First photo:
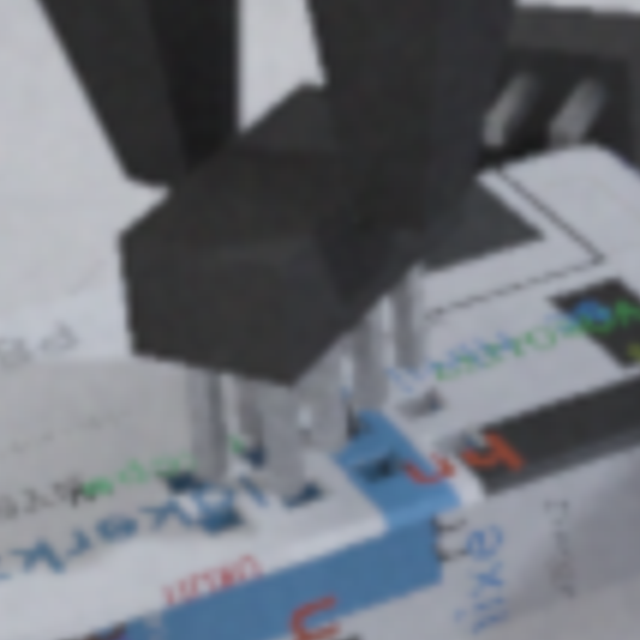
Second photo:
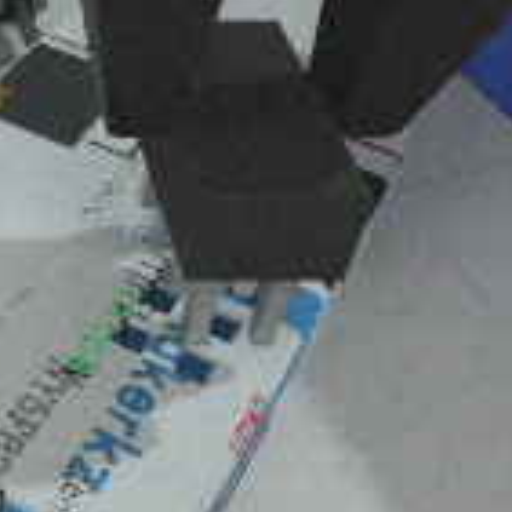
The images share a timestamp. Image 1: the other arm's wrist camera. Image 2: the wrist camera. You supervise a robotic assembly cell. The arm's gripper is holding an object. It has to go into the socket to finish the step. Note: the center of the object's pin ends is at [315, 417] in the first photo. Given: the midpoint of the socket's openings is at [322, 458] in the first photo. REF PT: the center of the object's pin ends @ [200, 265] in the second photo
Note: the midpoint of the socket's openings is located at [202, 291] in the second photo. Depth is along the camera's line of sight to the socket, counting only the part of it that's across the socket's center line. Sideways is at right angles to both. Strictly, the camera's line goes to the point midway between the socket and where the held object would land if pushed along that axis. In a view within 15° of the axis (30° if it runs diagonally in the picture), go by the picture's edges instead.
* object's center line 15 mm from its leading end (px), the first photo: [301, 274]
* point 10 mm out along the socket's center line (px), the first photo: [313, 364]
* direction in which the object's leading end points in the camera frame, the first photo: [0.07, 0.94, 0.33]
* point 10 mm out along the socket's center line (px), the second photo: [218, 234]
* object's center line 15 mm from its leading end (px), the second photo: [225, 174]
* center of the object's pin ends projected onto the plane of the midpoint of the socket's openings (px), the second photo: [194, 287]
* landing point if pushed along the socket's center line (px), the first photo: [318, 452]
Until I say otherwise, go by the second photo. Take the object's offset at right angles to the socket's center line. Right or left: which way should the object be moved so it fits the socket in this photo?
right
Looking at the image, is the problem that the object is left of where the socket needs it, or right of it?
It's left of it.
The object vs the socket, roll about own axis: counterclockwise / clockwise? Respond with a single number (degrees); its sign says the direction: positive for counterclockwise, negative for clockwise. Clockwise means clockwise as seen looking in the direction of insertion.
36.2
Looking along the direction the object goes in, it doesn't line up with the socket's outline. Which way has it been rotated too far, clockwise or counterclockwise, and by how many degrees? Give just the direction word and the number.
counterclockwise 36.2
